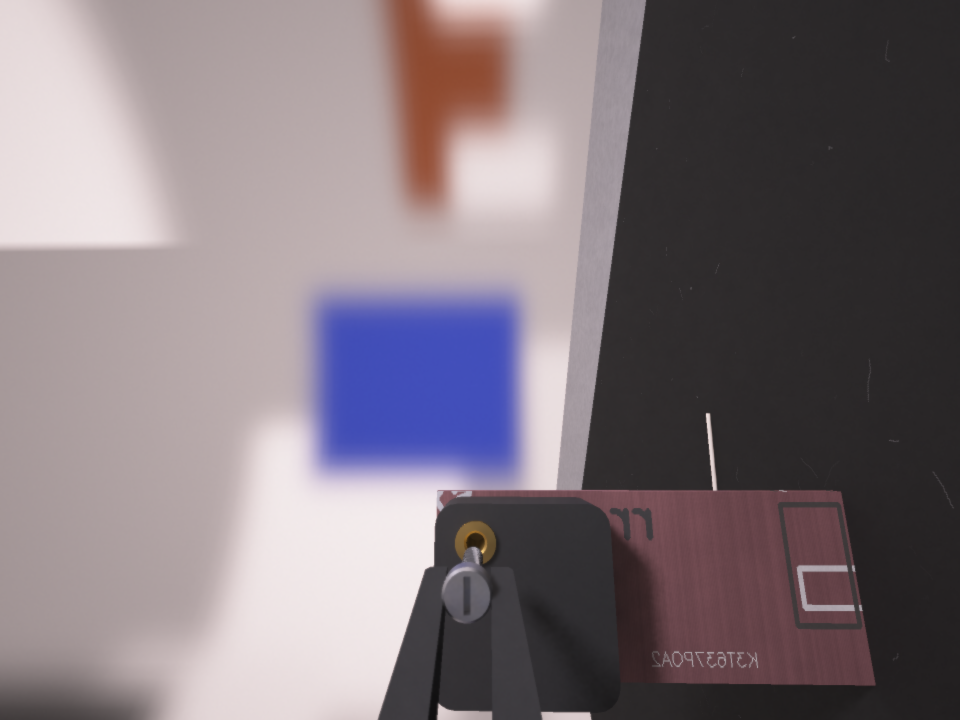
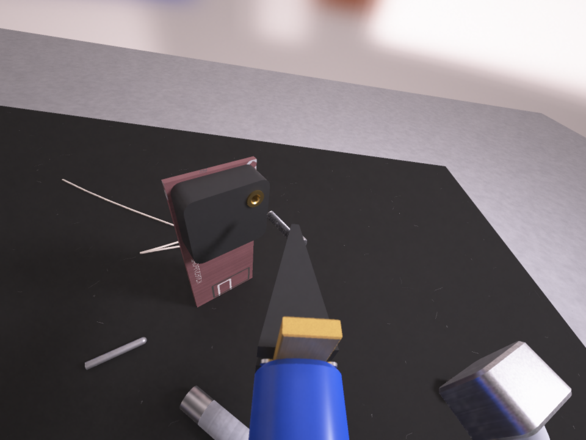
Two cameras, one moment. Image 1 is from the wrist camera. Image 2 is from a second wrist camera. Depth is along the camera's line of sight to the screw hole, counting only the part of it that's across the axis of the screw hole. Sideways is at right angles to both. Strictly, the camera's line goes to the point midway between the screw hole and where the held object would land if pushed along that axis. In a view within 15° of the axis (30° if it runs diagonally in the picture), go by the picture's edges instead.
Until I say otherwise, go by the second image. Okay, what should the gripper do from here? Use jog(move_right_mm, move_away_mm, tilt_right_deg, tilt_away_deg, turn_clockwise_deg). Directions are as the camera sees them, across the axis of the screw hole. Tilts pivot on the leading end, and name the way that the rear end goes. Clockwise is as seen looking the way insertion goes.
jog(0.0, 0.1, 0, 0, 0)
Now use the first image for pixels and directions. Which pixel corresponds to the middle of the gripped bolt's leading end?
(473, 557)
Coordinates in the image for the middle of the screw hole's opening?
(475, 543)
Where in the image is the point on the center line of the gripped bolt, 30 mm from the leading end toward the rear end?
(467, 589)
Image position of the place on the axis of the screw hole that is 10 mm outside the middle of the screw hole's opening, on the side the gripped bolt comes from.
(474, 550)
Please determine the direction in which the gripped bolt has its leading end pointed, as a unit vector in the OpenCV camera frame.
[0.02, 0.22, 0.98]
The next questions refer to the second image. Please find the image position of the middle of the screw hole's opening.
(255, 199)
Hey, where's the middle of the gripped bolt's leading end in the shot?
(269, 214)
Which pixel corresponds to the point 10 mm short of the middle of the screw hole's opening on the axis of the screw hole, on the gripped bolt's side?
(263, 207)
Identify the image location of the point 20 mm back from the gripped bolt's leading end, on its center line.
(287, 232)
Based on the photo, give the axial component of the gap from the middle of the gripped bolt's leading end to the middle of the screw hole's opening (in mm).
18 mm
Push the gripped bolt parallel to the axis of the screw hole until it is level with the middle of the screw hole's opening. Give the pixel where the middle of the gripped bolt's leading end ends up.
(255, 199)
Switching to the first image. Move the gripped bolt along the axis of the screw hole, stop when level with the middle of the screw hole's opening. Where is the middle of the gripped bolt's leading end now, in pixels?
(475, 543)
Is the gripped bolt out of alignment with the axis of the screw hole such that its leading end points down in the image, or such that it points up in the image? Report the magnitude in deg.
Down, 0.2°
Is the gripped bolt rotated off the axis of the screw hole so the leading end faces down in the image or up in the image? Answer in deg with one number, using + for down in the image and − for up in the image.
0.2
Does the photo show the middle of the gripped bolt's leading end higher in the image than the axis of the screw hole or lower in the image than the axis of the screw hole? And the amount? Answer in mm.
0 mm
